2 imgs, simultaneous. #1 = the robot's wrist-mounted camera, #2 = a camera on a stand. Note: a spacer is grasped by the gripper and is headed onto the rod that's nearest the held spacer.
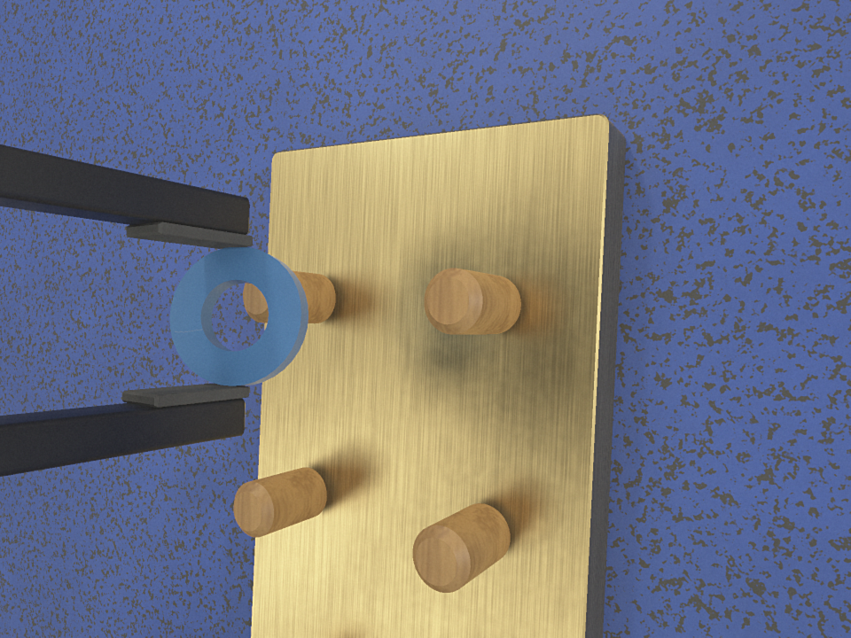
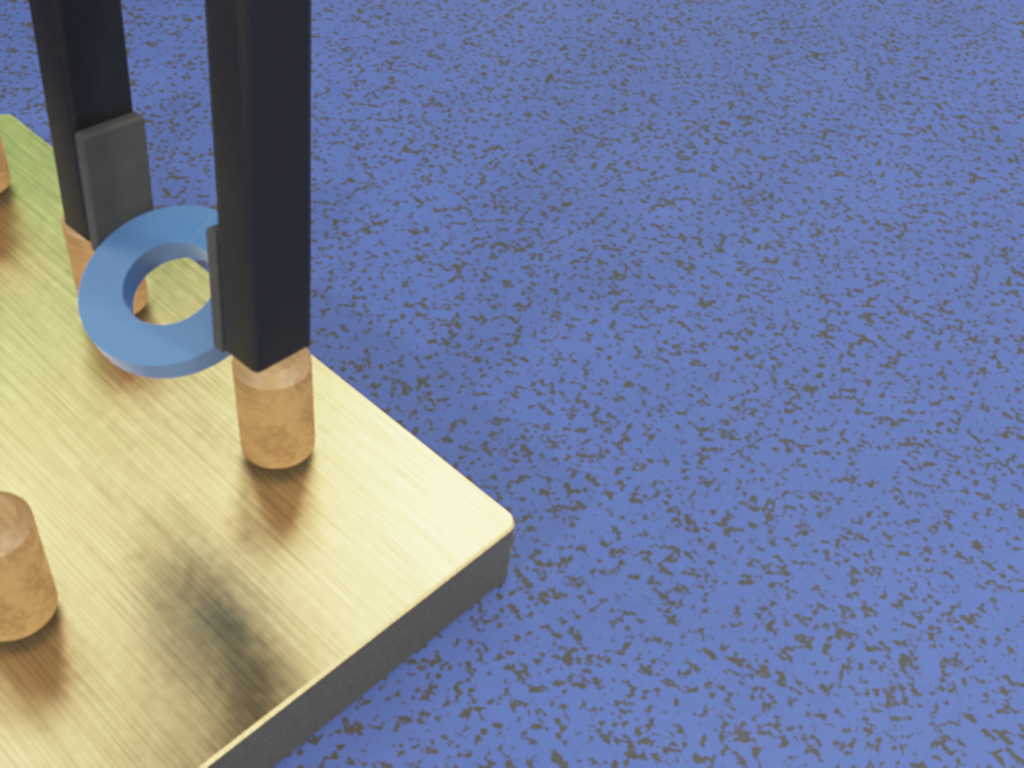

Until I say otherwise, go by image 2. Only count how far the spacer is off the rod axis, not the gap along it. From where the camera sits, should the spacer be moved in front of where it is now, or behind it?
behind
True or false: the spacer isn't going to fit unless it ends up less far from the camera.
False
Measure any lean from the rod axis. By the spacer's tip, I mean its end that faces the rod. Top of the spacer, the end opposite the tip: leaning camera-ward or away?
Camera-ward
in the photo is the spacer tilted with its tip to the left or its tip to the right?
right
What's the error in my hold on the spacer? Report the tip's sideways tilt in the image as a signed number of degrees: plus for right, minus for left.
14°
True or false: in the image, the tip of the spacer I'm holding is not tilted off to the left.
True
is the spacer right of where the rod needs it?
no
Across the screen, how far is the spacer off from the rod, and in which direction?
13.5 mm to the left
